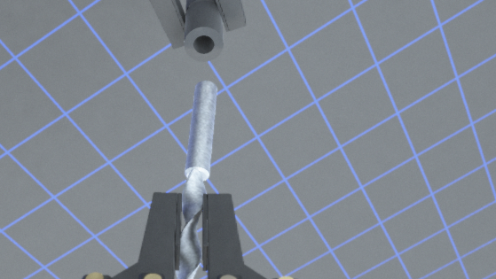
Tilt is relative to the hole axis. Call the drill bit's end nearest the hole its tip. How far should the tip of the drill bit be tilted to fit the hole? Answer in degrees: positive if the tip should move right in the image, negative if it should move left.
-4.7°
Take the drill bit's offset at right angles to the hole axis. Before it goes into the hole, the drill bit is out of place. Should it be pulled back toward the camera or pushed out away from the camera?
Pulled back
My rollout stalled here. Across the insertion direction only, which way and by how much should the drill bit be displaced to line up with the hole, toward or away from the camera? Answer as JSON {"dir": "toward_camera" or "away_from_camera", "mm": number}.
{"dir": "toward_camera", "mm": 1.1}
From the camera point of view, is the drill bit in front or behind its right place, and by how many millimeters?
Behind, 1.1 mm
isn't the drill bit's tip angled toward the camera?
yes
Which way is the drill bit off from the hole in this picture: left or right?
right
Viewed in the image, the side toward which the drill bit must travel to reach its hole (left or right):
Left
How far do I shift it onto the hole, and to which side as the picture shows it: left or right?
0.9 mm to the left
